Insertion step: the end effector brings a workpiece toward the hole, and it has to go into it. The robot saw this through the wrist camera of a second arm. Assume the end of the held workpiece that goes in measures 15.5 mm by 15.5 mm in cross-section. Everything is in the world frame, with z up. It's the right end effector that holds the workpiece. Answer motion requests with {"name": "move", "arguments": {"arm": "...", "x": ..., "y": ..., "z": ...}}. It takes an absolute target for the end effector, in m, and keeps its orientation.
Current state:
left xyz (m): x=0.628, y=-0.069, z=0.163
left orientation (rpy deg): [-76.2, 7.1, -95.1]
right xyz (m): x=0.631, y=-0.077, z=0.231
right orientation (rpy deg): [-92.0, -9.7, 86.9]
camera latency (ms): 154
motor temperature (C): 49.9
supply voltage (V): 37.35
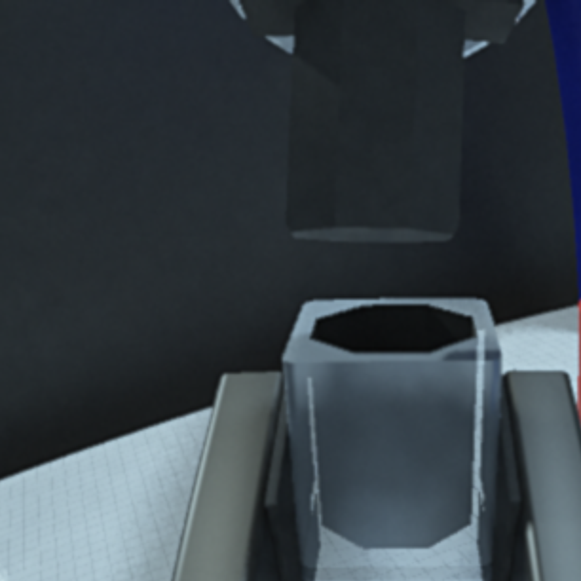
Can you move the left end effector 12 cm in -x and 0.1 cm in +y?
{"name": "move", "arguments": {"arm": "left", "x": 0.508, "y": -0.068, "z": 0.163}}
